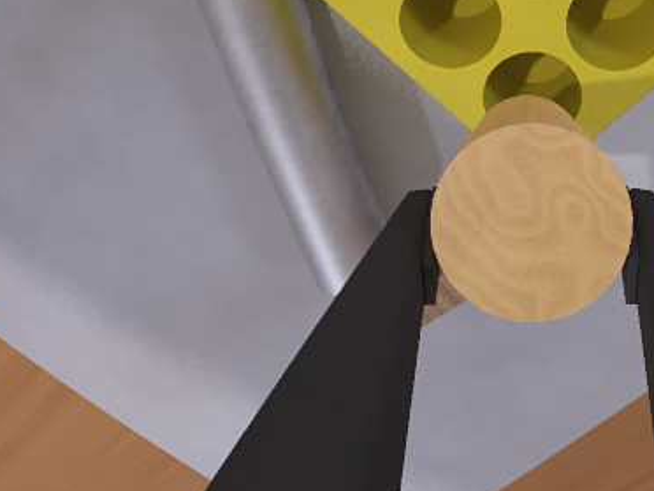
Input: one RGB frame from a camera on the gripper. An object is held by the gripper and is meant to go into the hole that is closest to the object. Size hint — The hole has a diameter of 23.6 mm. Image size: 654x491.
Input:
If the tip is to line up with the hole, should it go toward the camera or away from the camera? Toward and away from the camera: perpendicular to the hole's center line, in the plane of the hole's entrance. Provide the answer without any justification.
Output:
away
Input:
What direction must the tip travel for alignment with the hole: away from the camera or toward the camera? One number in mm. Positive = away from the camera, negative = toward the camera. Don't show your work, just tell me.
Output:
2.4
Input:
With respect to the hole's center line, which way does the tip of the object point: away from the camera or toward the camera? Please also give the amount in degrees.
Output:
away, 24°
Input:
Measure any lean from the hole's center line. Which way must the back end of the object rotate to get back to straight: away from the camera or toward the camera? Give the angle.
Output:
Away from the camera, 24°
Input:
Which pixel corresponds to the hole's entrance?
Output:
(532, 97)
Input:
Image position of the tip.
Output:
(527, 150)
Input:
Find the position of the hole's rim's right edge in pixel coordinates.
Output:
(582, 97)
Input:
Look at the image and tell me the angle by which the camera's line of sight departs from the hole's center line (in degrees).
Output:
26°
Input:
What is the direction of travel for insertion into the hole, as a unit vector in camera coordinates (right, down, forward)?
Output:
[0.02, -0.52, 0.85]
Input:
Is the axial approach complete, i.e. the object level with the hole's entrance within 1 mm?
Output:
no
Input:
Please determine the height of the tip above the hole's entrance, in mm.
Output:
29.8 mm
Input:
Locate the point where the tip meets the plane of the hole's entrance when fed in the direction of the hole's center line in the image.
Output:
(527, 88)
